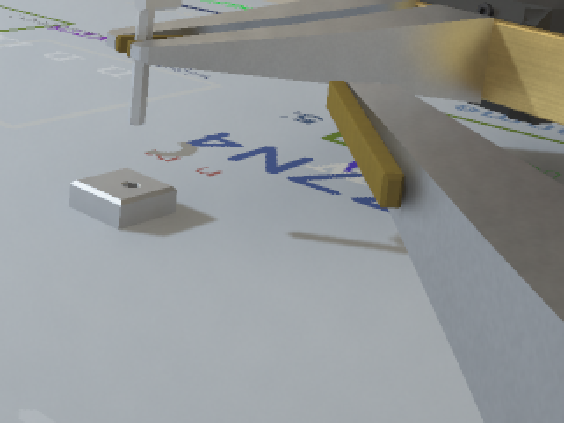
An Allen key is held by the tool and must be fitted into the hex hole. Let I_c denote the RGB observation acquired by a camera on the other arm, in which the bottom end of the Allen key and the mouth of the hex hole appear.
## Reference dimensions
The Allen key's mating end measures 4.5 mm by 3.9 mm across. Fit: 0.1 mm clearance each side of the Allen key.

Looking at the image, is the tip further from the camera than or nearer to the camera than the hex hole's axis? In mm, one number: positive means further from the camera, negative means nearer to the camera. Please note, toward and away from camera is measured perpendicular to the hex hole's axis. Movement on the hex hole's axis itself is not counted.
0.0
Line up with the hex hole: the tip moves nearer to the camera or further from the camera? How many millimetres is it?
0.0 mm
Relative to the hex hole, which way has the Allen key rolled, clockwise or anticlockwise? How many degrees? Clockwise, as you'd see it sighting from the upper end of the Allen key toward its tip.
Unclear from this view: somewhere between 29.0 deg clockwise and 17.0 deg anticlockwise. I'd look again from closer, or from another side.
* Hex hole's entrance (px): [130, 184]
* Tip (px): [136, 123]
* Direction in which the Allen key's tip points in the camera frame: [-0.08, 0.98, 0.17]
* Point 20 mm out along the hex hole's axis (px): [137, 108]
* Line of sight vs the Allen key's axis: 74.4 deg
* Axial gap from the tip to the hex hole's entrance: 16.1 mm
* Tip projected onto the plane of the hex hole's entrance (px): [130, 184]
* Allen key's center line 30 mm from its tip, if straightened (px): [146, 6]
